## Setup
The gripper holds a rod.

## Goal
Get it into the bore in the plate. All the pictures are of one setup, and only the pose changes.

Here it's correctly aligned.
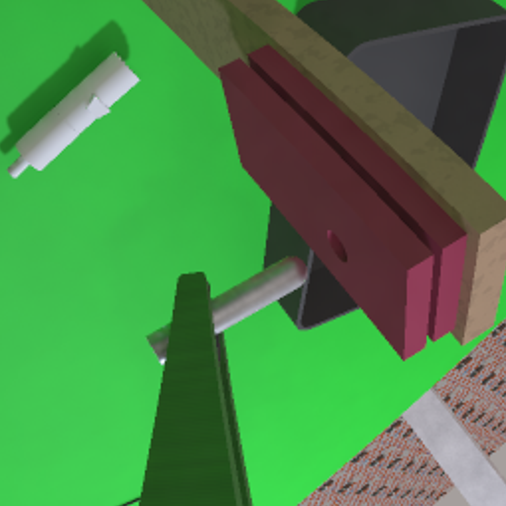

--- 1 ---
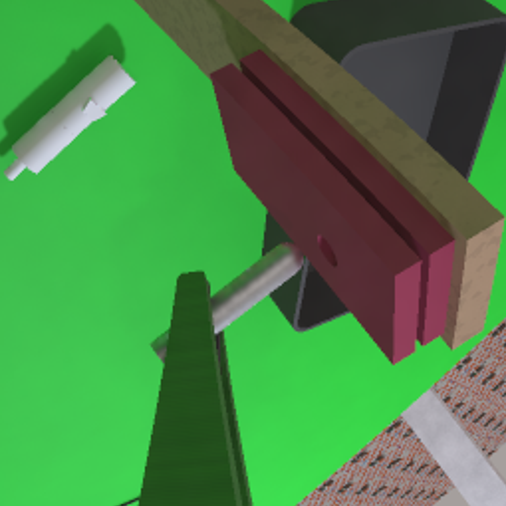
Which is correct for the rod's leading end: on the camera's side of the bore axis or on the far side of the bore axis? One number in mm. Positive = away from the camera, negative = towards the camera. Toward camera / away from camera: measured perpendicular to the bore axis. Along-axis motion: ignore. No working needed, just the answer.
-3.7

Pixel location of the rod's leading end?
x=299, y=249

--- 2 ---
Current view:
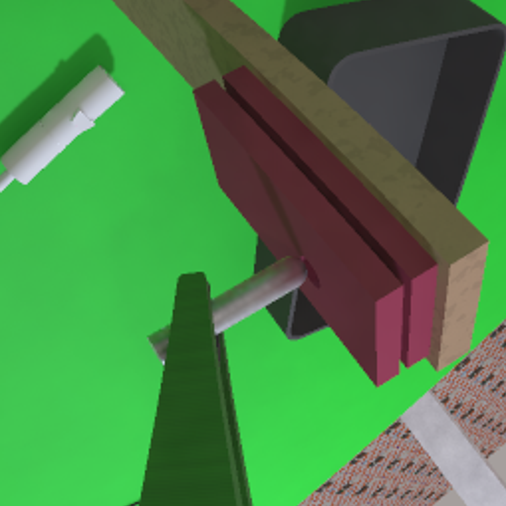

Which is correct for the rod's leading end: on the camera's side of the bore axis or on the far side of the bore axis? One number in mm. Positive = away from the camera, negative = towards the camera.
+0.3

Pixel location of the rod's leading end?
x=304, y=264

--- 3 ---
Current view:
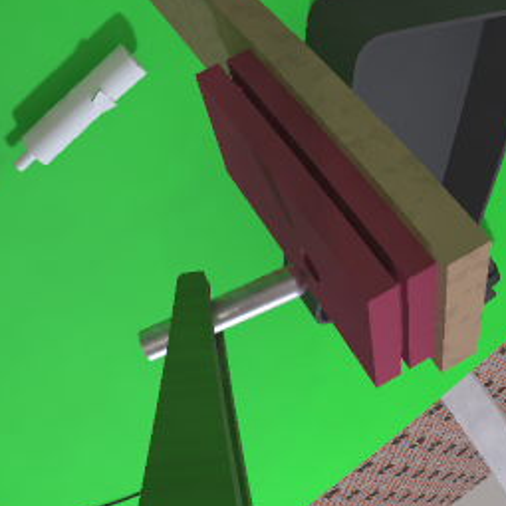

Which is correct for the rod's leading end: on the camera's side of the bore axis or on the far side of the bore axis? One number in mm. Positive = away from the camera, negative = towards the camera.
-0.8

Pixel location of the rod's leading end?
x=305, y=275

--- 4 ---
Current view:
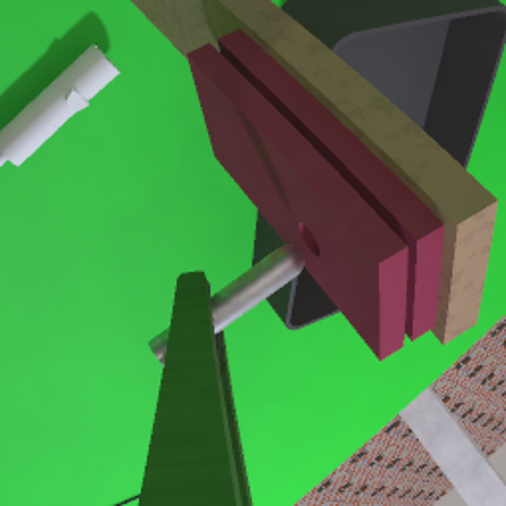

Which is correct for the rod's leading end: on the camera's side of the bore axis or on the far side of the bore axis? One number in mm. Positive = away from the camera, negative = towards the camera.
+3.3

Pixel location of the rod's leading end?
x=301, y=252

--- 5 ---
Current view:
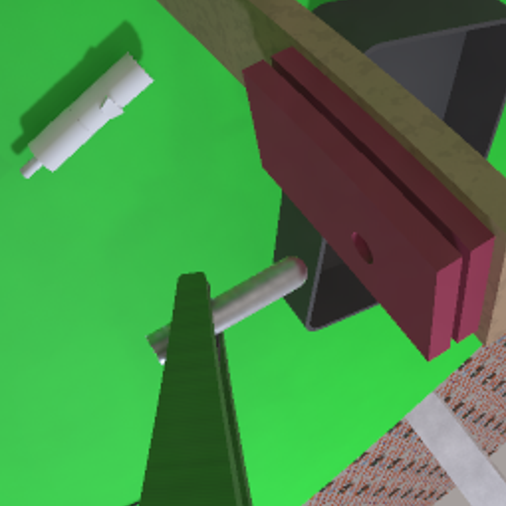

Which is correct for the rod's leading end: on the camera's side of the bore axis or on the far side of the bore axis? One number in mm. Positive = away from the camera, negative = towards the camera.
+0.3

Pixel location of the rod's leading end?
x=304, y=265

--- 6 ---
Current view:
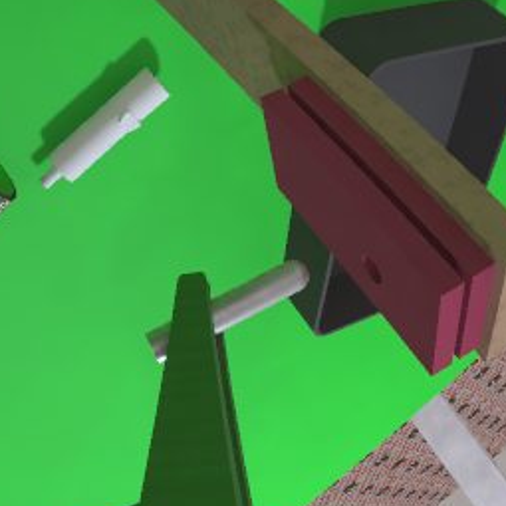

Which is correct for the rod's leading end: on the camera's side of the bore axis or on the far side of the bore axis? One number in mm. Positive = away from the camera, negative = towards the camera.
-8.9

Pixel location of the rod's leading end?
x=306, y=268

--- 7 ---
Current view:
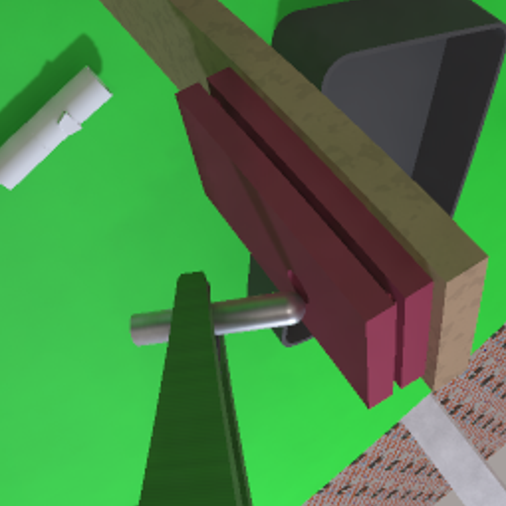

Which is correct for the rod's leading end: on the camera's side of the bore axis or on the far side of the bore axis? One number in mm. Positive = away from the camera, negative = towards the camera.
0.0

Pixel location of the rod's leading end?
x=304, y=305
